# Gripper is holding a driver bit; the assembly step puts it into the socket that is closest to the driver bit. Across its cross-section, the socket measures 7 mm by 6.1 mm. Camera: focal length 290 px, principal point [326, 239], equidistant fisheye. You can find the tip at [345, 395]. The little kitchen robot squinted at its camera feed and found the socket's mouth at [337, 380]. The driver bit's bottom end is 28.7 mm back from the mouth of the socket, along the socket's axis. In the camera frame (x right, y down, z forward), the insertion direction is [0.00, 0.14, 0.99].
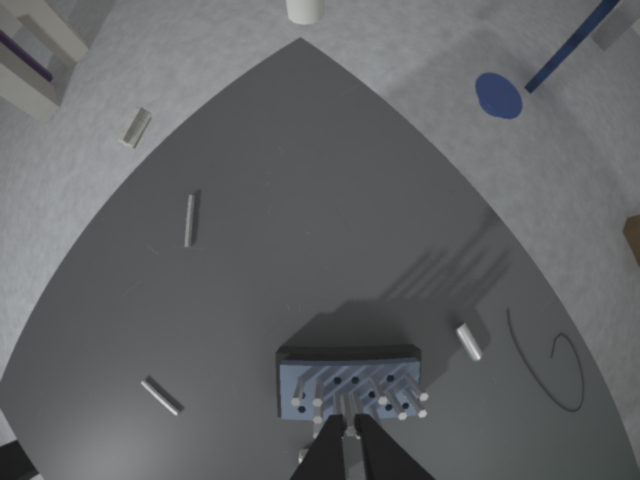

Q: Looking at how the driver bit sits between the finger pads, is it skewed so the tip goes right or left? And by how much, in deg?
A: 0°
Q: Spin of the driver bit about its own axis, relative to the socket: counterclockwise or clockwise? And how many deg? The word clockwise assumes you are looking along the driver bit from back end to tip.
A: Unclear from this view: probably between 23° clockwise and 7° counterclockwise. A closer look or another angle would help.
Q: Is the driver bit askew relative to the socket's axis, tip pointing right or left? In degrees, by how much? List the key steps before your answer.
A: Tip at [345, 395]
30 mm back along its center line: [348, 415]
If it were straight, that would be at [348, 415]
The difference has a component of 0.0 px right
At about 1.79 px/mm, that's 0.0 / 1.79 = 0.0 mm
Its back end leans asin(0.0 / 30) = 0° that way
Final answer: 0°
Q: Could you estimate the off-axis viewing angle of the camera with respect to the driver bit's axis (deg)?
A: 23°
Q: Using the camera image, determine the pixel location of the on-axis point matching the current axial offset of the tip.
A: [338, 394]
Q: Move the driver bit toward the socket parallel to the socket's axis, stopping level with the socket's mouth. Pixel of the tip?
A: [342, 381]
